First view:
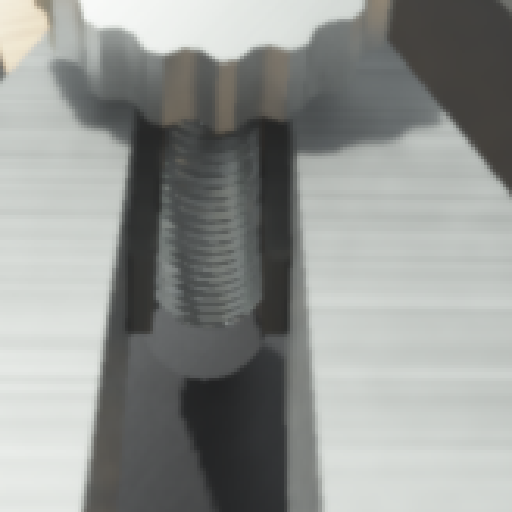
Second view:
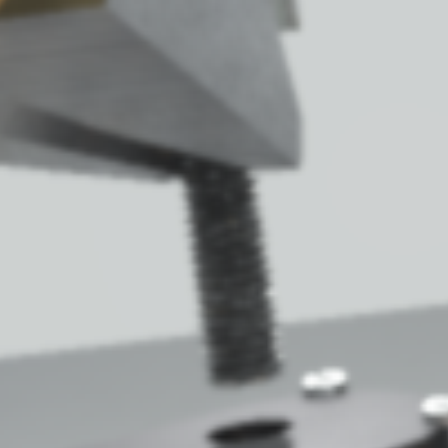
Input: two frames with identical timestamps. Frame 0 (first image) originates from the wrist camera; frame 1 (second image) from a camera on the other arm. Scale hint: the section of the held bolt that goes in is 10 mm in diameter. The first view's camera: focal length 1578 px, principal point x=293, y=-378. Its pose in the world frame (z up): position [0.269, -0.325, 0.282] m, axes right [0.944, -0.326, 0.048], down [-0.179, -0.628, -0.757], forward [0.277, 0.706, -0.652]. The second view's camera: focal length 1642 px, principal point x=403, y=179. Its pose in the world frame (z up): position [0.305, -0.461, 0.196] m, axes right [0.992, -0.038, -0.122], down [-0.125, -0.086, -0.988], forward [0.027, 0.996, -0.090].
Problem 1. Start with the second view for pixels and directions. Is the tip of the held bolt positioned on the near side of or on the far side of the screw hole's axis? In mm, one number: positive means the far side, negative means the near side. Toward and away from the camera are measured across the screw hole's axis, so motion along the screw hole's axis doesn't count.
0
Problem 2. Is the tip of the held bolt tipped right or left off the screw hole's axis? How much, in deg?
0°
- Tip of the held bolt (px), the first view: x=209, y=272
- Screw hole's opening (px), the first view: x=205, y=313
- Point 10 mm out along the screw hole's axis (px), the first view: x=206, y=254
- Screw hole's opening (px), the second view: x=249, y=430
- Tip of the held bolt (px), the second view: x=245, y=378
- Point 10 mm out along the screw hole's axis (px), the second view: x=238, y=350
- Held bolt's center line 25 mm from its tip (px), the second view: x=218, y=174
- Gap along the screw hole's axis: 6 mm
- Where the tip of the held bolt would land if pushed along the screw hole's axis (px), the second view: x=252, y=429
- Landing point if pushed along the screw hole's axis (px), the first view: x=208, y=309
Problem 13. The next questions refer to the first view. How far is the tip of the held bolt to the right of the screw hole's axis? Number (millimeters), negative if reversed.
0
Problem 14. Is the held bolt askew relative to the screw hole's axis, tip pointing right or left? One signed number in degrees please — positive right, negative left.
0
